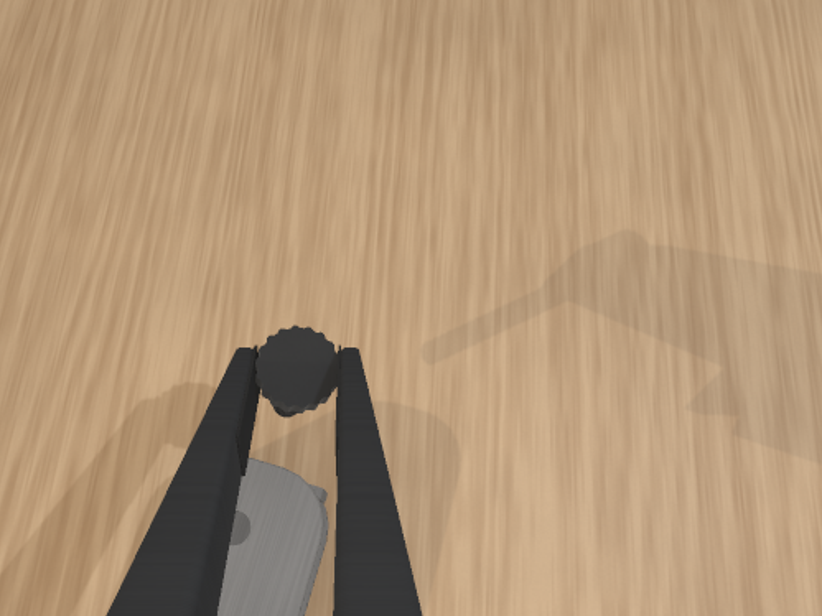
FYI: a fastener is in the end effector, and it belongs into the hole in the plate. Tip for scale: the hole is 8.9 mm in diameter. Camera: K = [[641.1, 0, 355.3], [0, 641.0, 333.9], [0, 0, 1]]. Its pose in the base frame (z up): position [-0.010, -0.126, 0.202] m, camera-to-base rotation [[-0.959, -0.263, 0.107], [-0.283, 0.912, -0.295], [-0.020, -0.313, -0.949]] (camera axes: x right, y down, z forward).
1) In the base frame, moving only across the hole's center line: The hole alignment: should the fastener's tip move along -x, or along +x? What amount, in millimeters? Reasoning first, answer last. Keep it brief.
Move right ≈ -12.9 mm, along [-0.96, -0.28, 0.00]
Move down in the image ≈ 33.0 mm, along [-0.28, 0.96, 0.00]
x: -12.9 × -0.96 + 33.0 × -0.28 = 3.1 mm
Final answer: 3.1 mm +x
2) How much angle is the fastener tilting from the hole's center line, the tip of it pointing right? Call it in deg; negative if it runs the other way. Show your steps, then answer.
Tip at (286, 404)
30 mm back along its center line: (295, 375)
If it were straight, that would be at (271, 377)
The difference has a component of 24.5 px right
At about 4.26 px/mm, that's 24.5 / 4.26 = 5.8 mm
Its back end leans asin(5.8 / 30) = 11° that way, so its tip points left
Final answer: -11
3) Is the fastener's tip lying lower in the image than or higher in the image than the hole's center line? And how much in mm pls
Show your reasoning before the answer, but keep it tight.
Tip at (286, 404), hole at (234, 527)
Gap along the axis ≈ 0.8 mm
Pushed straight in, it lands at (287, 404)
Its miss has a component of 123.1 px up in the image
Scale that way ≈ 3.73 px/mm
Offset = 123.1 / 3.73 = 33.0 mm
Final answer: 33.0 mm higher
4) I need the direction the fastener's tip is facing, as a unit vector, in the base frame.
[0.18, 0.07, -0.98]
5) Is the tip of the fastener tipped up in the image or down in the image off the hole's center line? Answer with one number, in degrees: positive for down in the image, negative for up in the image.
1
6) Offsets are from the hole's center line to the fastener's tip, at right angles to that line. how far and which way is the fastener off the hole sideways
12.9 mm right
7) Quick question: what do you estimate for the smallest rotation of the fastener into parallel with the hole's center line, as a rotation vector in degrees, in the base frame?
[-4, 10, 0]
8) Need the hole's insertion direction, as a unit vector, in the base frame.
[0.00, 0.00, -1.00]
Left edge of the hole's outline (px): (217, 527)
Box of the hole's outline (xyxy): [217, 510, 250, 545]
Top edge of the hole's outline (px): (235, 510)
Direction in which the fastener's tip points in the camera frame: [-0.17, 0.33, 0.93]
